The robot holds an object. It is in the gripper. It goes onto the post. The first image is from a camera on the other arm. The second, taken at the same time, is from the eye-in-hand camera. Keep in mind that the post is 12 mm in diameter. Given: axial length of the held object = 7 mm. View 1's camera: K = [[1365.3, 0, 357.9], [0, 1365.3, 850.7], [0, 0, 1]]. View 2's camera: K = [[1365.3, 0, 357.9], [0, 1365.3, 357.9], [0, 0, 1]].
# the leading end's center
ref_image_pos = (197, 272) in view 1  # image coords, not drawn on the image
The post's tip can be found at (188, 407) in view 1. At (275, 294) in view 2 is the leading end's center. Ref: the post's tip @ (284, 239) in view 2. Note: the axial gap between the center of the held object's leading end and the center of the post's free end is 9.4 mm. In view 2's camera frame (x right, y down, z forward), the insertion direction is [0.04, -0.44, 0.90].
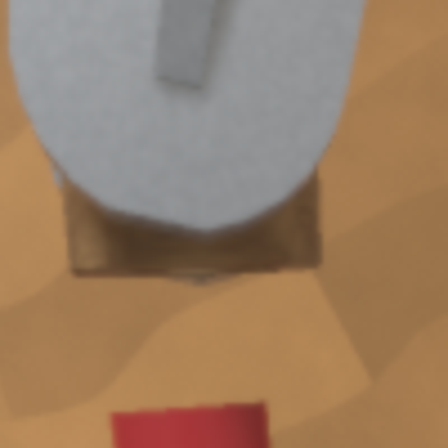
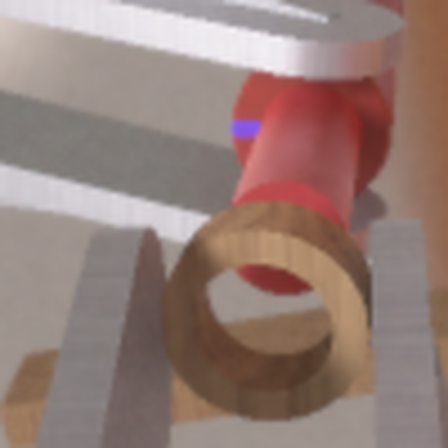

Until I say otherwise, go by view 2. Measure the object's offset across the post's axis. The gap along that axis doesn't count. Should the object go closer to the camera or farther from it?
Closer
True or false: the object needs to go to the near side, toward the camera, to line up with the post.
True
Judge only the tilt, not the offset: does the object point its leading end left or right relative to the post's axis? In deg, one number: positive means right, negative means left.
3
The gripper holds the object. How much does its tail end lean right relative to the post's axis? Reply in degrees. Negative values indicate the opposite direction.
-3
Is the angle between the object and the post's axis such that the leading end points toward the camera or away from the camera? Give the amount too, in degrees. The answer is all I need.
toward, 2 degrees
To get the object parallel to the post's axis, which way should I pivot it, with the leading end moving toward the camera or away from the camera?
away
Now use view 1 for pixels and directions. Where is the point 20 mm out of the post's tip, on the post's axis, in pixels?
(157, 113)
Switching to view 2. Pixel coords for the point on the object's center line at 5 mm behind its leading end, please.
(266, 318)
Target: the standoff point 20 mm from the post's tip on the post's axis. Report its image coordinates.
(262, 325)
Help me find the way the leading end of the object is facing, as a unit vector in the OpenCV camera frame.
[0.10, -0.47, 0.88]
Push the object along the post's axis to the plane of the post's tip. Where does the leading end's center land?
(284, 256)
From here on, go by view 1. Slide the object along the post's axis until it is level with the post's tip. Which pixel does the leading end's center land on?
(210, 405)
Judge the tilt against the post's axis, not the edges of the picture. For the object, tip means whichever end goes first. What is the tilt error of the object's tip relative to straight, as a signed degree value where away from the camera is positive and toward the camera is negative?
+3°
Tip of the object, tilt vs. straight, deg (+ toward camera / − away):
-3°
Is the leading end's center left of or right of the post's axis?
right
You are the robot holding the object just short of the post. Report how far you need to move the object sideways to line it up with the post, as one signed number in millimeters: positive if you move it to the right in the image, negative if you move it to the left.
-1.7 mm
